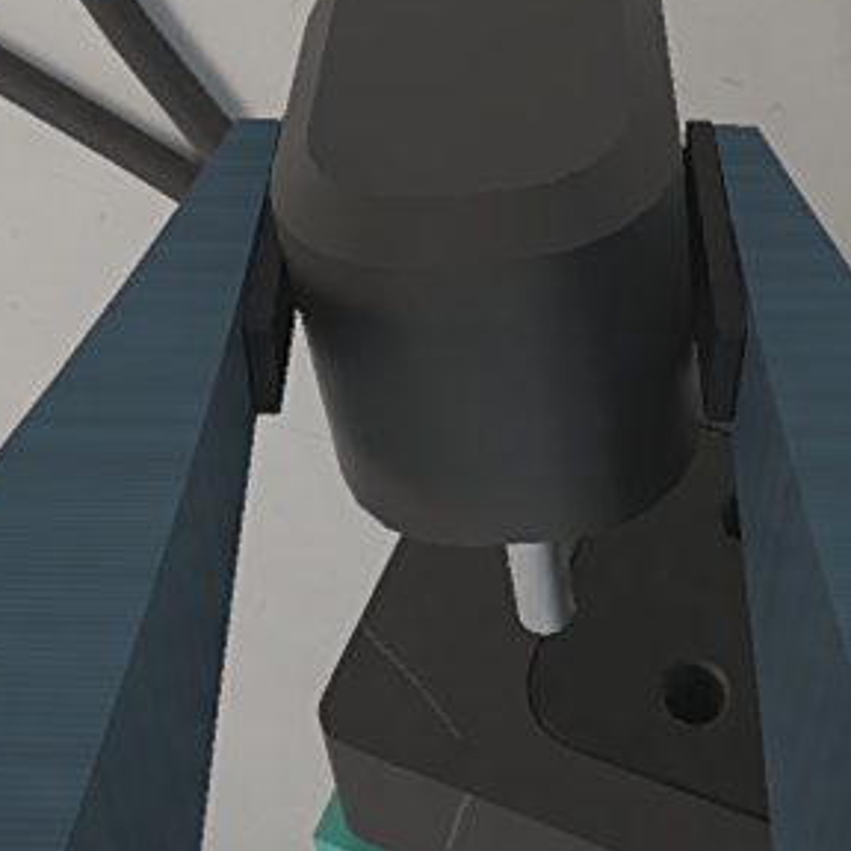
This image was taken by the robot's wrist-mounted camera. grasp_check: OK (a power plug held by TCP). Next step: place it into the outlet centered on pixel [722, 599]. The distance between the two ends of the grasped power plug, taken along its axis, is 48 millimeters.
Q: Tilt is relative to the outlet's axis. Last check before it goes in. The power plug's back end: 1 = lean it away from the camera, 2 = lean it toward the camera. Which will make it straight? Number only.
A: 2

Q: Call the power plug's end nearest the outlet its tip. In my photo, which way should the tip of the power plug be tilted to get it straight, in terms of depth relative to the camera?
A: Away from the camera

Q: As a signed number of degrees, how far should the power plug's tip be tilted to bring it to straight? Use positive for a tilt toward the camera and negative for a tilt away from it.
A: -8°

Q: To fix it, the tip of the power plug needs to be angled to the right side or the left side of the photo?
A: It needs to be angled to the left side.

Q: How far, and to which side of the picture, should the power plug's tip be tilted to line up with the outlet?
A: 6° to the left

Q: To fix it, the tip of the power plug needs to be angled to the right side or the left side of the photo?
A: It needs to be angled to the left side.

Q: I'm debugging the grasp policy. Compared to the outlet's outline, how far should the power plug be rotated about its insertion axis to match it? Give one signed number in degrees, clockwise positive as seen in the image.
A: 21°

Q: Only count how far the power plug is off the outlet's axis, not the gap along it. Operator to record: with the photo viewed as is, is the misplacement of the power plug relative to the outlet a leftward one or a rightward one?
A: Leftward

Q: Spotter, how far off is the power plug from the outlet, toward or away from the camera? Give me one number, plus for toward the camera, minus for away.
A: +4.6 mm

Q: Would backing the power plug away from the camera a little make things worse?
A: No

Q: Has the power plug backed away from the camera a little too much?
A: No
